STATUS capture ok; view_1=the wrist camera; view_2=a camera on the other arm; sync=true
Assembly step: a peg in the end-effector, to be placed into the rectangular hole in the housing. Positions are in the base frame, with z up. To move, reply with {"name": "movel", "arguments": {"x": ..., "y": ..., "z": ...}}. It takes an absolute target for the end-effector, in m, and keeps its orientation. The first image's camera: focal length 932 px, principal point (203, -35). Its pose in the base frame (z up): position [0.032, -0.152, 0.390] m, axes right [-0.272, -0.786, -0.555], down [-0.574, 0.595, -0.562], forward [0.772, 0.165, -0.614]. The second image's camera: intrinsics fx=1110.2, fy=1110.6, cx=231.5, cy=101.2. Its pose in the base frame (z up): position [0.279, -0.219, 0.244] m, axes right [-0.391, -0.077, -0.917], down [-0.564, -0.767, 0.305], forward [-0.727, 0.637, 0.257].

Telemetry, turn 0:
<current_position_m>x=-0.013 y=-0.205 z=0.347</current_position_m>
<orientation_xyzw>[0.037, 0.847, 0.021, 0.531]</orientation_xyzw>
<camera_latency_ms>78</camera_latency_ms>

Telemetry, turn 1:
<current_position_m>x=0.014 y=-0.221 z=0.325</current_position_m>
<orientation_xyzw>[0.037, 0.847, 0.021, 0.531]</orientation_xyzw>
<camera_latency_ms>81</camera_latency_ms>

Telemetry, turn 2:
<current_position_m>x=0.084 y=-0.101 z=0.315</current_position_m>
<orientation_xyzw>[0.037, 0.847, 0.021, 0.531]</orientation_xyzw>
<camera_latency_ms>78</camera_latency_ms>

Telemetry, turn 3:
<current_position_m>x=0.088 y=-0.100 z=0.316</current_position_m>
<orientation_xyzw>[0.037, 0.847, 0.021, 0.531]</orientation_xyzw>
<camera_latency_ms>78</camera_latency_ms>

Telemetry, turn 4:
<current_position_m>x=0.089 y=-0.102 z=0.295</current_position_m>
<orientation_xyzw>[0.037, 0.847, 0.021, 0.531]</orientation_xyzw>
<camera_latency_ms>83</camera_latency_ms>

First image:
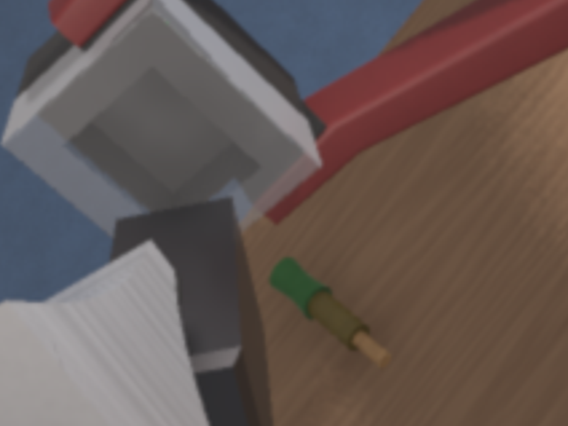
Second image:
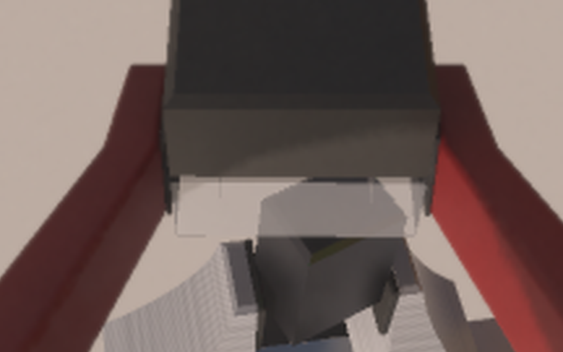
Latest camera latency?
83 ms
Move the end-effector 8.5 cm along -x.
{"name": "movel", "arguments": {"x": 0.004, "y": -0.102, "z": 0.295}}
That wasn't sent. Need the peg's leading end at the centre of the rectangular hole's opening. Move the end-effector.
{"name": "movel", "arguments": {"x": 0.109, "y": -0.104, "z": 0.296}}
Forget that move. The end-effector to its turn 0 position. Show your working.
Now at x=0.089 y=-0.102 z=0.295
Move by x=-0.102 y=-0.103 z=0.052
x: 0.089 - 0.102 = -0.013
y: -0.102 - 0.103 = -0.205
z: 0.295 + 0.052 = 0.347
Answer: {"name": "movel", "arguments": {"x": -0.013, "y": -0.205, "z": 0.347}}
